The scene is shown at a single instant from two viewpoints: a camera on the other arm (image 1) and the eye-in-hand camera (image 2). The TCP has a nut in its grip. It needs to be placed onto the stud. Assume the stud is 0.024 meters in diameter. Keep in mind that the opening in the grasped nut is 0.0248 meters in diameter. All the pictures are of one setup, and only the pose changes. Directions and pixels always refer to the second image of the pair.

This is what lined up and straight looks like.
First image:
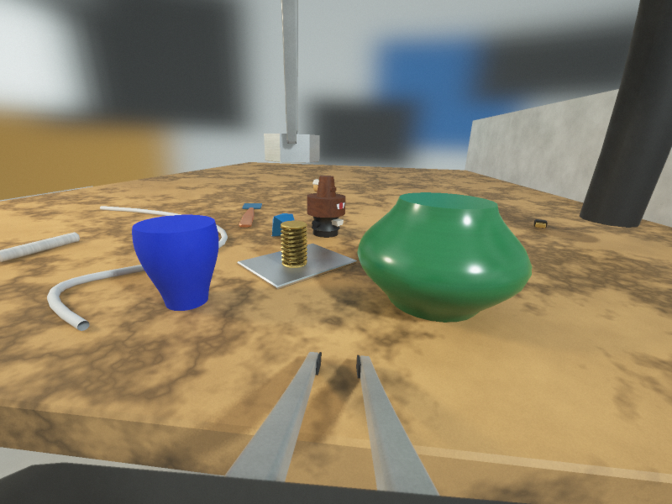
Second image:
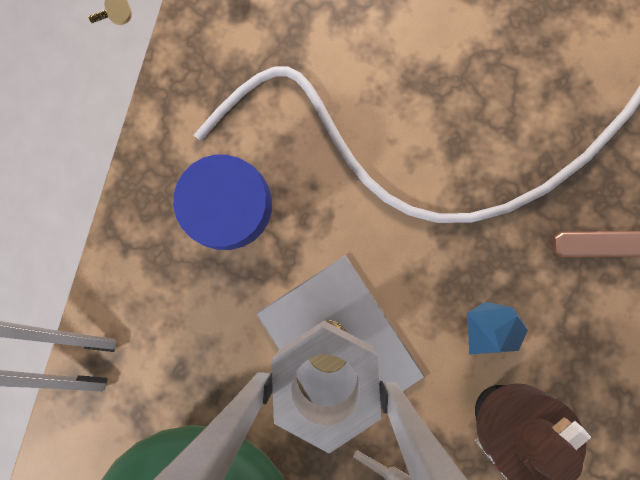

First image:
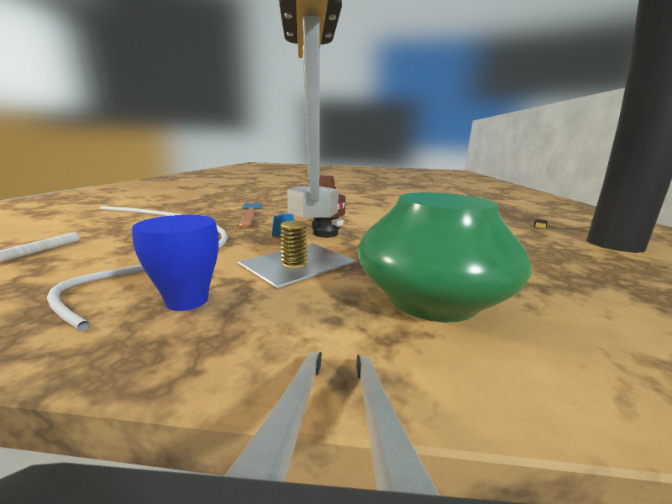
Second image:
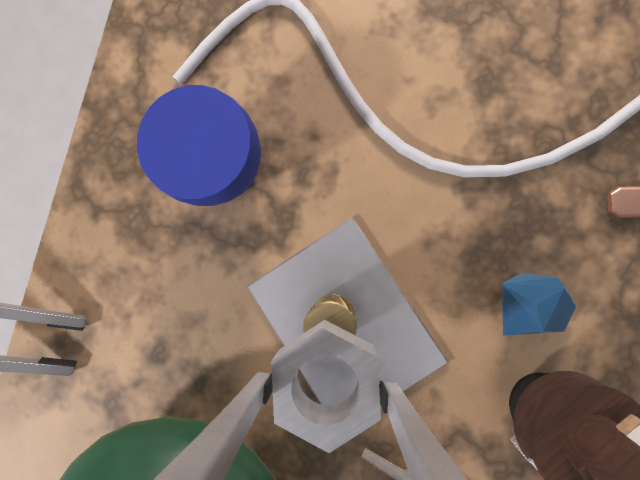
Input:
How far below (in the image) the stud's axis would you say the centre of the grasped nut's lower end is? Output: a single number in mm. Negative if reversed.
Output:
+17.0

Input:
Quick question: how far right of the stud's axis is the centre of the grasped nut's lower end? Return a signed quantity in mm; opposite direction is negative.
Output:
-0.2

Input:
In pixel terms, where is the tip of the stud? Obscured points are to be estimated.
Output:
(329, 328)

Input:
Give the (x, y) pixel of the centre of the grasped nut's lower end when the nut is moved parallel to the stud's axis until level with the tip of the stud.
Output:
(328, 368)

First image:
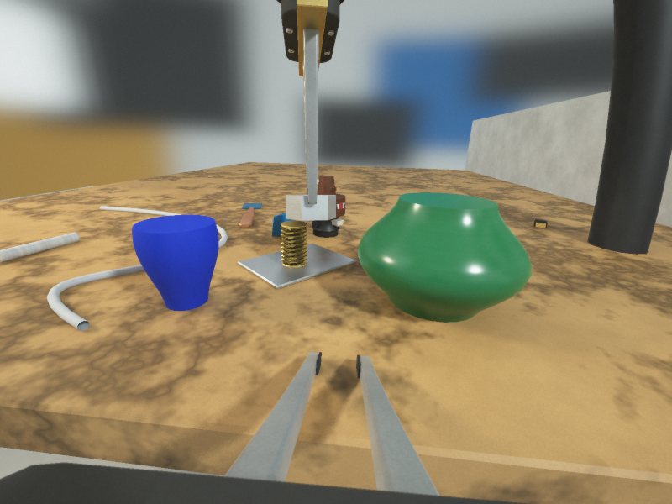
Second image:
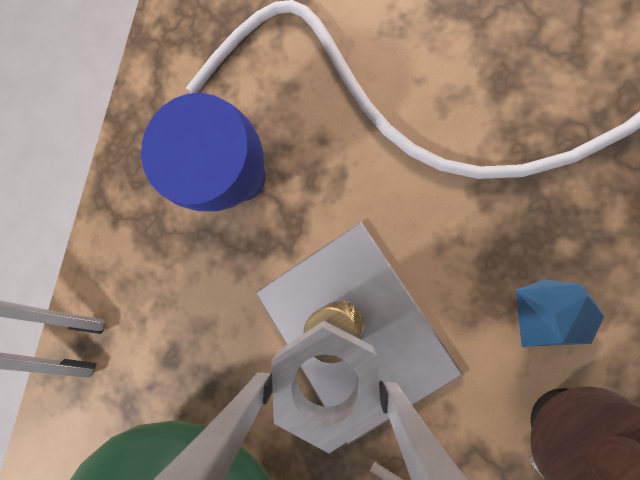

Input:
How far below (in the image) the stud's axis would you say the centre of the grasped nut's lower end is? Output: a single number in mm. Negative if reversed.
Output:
+15.5

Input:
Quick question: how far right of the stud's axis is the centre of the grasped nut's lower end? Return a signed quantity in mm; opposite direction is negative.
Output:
-0.5

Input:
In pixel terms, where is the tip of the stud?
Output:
(329, 335)

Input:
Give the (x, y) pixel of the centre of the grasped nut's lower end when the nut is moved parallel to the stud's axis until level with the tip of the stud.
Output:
(328, 372)
